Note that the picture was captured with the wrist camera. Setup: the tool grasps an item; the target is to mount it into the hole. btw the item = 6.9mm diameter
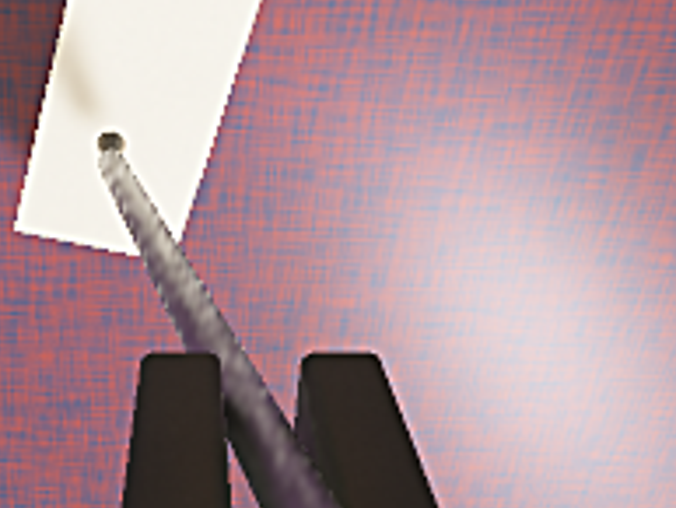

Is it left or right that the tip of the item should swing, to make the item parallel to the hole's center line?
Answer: right
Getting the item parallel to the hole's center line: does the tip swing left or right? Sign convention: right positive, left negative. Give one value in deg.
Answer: 9.5
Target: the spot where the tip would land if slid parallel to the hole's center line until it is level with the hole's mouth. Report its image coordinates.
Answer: (113, 143)
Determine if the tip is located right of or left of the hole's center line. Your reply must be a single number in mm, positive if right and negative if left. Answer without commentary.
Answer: 0.7
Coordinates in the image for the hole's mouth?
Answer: (110, 143)
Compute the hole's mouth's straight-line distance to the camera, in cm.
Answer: 21.7 cm
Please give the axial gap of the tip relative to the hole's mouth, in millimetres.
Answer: 8.5
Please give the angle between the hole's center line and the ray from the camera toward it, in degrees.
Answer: 34.1
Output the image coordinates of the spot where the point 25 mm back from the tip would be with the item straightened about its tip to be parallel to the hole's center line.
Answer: (105, 228)
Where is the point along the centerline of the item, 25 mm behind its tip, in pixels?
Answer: (127, 192)
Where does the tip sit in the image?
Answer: (111, 162)
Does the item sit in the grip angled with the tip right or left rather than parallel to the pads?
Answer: left
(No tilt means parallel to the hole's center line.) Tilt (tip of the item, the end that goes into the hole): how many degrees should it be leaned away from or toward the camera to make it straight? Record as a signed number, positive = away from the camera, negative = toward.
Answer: -21.3°
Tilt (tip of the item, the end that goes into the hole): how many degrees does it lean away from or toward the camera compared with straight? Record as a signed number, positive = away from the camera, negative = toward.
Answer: 21.3°
